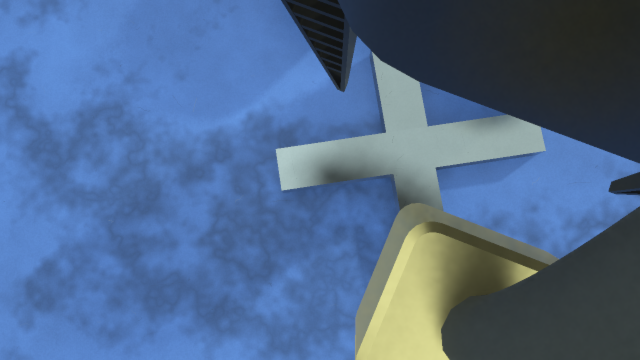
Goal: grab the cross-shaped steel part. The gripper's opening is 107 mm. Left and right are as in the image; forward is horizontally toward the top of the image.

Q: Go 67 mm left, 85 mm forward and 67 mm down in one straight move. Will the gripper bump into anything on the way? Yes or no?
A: No
